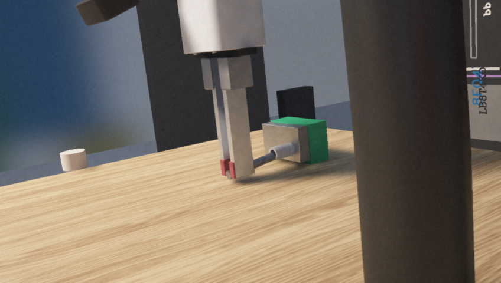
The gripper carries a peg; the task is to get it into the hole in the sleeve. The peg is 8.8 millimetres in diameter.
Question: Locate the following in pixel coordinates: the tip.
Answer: [272, 156]
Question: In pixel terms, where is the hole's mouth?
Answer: [273, 154]
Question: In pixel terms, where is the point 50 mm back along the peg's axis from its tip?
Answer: [232, 173]
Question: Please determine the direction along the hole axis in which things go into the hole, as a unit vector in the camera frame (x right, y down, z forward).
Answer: [0.81, -0.20, 0.55]
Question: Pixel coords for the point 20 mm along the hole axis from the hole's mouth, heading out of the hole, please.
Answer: [257, 158]
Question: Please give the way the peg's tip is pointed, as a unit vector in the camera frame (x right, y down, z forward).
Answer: [0.79, -0.32, 0.52]
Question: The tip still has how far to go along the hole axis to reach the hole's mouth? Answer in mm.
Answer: 0.7 mm
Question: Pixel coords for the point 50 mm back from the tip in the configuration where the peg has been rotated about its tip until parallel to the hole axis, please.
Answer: [231, 167]
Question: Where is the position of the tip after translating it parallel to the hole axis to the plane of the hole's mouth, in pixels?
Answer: [272, 156]
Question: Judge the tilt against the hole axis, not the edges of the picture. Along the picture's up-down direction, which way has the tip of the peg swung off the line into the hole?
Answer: Upward
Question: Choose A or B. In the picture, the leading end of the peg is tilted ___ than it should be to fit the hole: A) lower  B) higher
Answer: B
